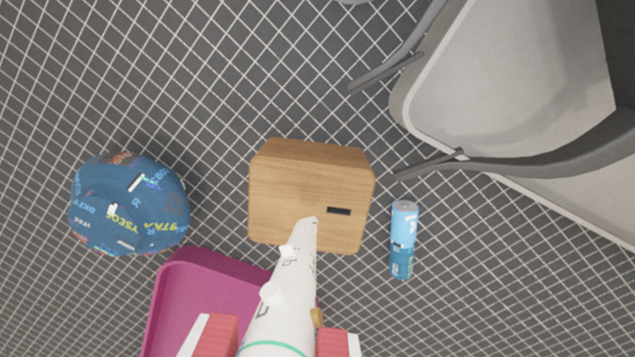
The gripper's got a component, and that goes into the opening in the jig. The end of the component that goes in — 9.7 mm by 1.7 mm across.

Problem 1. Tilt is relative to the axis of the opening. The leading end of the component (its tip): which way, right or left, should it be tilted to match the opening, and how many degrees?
Left, 3°

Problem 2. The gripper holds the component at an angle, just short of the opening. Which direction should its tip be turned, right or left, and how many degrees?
Left, 3 degrees

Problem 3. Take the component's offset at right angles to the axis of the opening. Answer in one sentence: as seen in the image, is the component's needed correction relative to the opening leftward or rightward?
Its needed correction is rightward.

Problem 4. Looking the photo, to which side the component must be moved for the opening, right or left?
Right

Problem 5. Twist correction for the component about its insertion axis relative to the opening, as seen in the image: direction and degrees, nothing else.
clockwise 26°

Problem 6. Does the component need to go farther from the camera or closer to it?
Farther from the camera, by 1.9 mm.

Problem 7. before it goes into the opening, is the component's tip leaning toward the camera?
no

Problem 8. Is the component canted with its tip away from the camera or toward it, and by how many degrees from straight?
Tip away from the camera, 5°
